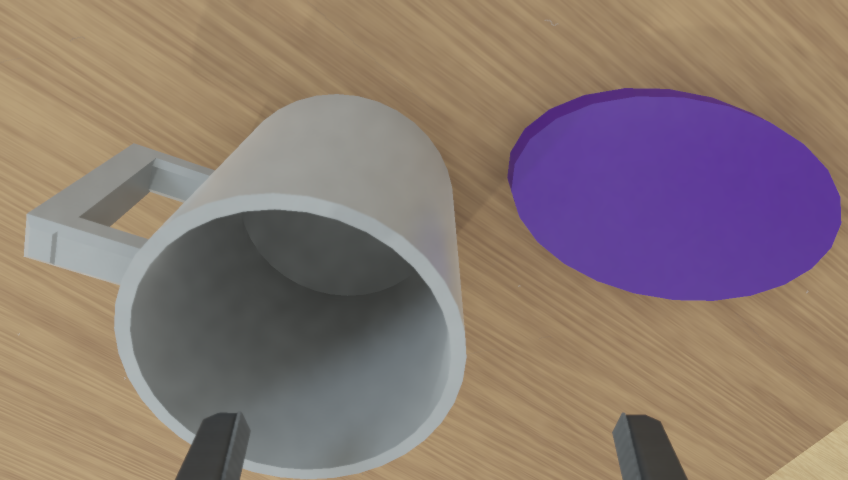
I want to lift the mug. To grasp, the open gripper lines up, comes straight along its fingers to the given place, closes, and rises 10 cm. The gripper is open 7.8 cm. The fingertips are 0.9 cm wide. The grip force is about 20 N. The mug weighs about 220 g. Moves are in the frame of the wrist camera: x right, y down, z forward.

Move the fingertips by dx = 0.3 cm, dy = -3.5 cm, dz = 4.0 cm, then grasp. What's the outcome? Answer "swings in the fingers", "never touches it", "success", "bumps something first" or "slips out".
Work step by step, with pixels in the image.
Open fingertips: (299, 250) and (578, 250)
Their height above the table: 5.2 cm
Way in: clear.
The fingers overlap it by 4.0 cm from their tips.
Width at the pads: 0.5 cm
Once gripped, the pads press on it about 5° from head-on.
Weight: about 220 g
Center of mass: (308, 246)
The pads can hold that.
Answer: success
